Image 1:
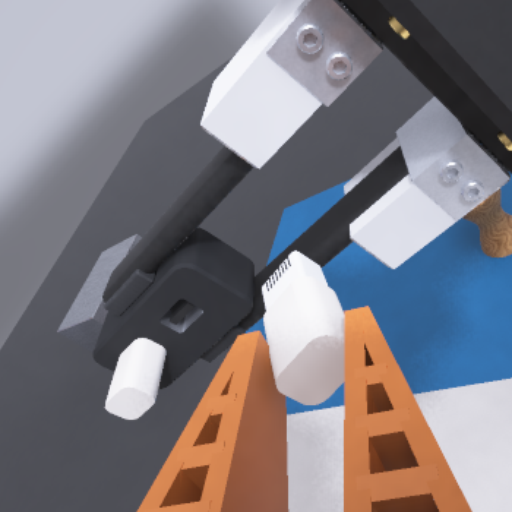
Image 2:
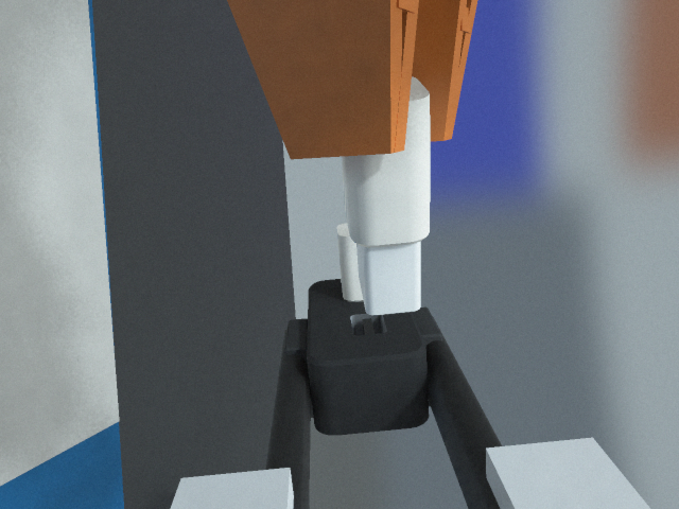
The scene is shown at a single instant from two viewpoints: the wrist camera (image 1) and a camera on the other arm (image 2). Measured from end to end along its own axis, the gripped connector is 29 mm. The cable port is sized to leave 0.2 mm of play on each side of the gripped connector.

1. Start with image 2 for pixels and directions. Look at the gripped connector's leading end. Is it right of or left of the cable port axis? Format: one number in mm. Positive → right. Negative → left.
4.0
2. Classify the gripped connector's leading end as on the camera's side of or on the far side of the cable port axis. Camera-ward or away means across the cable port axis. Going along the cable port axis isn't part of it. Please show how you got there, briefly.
Image 2: tip at (388, 291), cable port at (368, 323)
Image 1: tip at (291, 278), cable port at (181, 316)
Let g be the gap along the axis, d the offset away from image 2's camera, and s the offset to the right in image 2
s ≈ 4.0 mm
In image 2 it looks 4.4 mm out along the axis: 0.91 g + 0.42 d - 0.01 s = 4.4
In image 1 it looks 20.3 mm across the axis (right is positive): -0.5 d - 0.87 s = 20.3
Solving: g = 26.8 mm, d = -47.6 mm
Answer: Camera's side
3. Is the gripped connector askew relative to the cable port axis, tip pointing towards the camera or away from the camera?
Away
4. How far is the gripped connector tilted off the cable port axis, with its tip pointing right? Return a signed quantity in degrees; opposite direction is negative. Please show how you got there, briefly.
Tip at (388, 291)
20 mm back along its center line: (383, 162)
If it were straight, that would be at (379, 155)
The difference has a component of 2.7 px right
At about 7.57 px/mm, that's 2.7 / 7.57 = 0.4 mm
Its rear end leans asin(0.4 / 20) = 1° that way, so its tip points left
Answer: -1
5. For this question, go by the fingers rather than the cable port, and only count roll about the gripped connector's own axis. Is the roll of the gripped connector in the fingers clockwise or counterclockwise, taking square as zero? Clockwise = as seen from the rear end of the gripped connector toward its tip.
Counterclockwise
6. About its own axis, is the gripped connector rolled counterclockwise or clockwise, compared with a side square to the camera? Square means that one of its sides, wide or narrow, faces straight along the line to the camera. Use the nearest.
Counterclockwise
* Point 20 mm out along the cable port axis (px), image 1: (169, 370)
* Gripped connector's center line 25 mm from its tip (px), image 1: (313, 354)
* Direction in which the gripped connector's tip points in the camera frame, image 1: [-0.19, -0.47, 0.86]
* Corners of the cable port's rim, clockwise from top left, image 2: (350, 315), (381, 312), (387, 332), (353, 336)
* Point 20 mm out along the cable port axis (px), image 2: (362, 244)
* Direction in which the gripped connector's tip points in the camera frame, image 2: [0.07, 0.87, 0.49]
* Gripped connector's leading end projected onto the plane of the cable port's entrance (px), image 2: (397, 447)
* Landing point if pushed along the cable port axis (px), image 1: (288, 208)
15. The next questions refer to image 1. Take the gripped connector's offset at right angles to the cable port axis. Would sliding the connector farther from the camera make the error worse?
No
